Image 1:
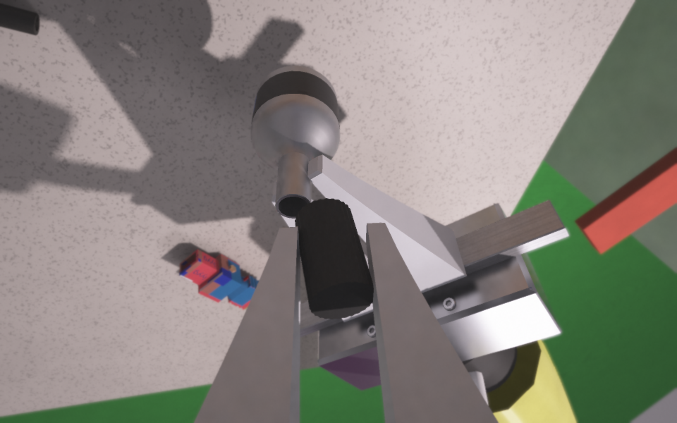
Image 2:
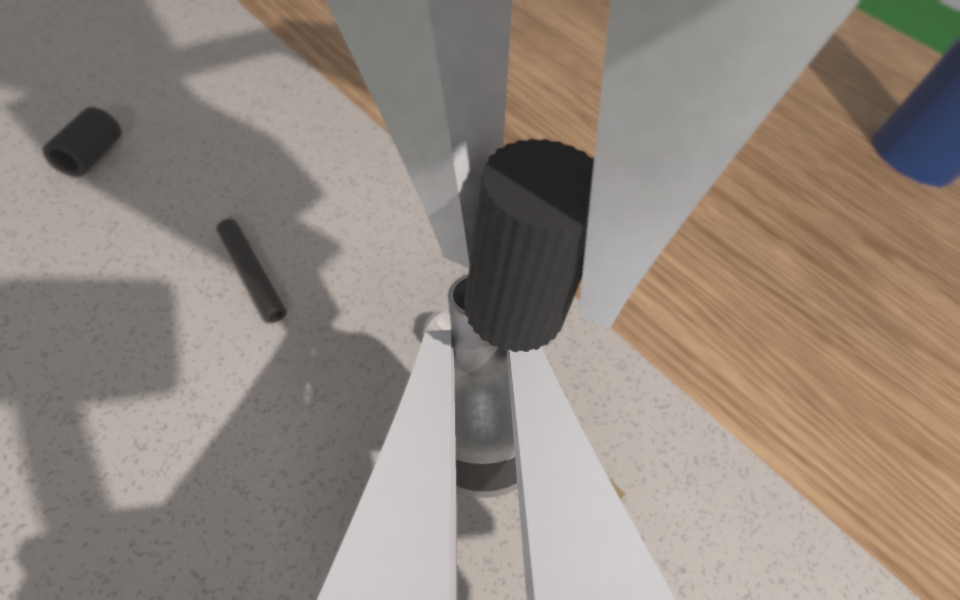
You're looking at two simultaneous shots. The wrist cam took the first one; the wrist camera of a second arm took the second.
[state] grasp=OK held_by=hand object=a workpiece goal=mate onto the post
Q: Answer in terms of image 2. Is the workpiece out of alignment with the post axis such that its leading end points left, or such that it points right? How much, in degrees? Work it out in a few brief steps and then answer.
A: Leading end at (514, 308)
20 mm back along its center line: (536, 225)
If it were straight, that would be at (516, 218)
The difference has a component of 19.1 px right
At about 7.18 px/mm, that's 19.1 / 7.18 = 2.7 mm
Its rear end leans asin(2.7 / 20) = 8° that way, so its leading end points left
Answer: 8° left

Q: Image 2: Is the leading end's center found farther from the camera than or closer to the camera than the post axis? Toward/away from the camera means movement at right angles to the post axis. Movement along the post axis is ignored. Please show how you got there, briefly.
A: Image 2: leading end at (514, 308), post at (477, 293)
Image 1: leading end at (323, 218), post at (293, 207)
Let g be the gap along the axis, d the offset away from image 2's camera, and s the offset to the right in image 2
s ≈ 6.4 mm
In image 2 it looks -2.8 mm out along the axis: 0.65 g + 0.76 d - 0.04 s = -2.8
In image 1 it looks 3.2 mm out along the axis: 0.73 g - 0.54 d - 0.43 s = 3.2
Solving: g = 3.5 mm, d = -6.3 mm
Answer: closer

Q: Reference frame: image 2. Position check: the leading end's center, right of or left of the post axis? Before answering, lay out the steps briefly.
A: Leading end at (514, 308), post at (477, 293)
Gap along the axis ≈ 3.4 mm
Pushed straight on, it lands at (514, 321)
Its miss has a component of 36.6 px right
Scale that way ≈ 5.72 px/mm
Offset = 36.6 / 5.72 = 6.4 mm
Answer: right

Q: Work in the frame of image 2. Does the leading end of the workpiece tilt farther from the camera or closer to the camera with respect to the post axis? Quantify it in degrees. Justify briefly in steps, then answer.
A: Leading end at (514, 308)
20 mm back along its center line: (536, 225)
If it were straight, that would be at (516, 218)
The difference has a component of 6.6 px closer to the camera
At about 4.86 px/mm, that's 6.6 / 4.86 = 1.4 mm
Its rear end leans asin(1.4 / 20) = 4° that way, so its leading end points farther from the camera
Answer: 4° farther
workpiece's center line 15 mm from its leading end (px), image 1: (333, 259)
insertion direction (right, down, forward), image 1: [-0.05, -0.74, 0.67]
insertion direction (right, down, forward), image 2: [0.03, 0.65, 0.76]
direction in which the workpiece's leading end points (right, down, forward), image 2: [-0.10, 0.59, 0.80]
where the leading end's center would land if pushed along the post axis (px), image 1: (323, 210)
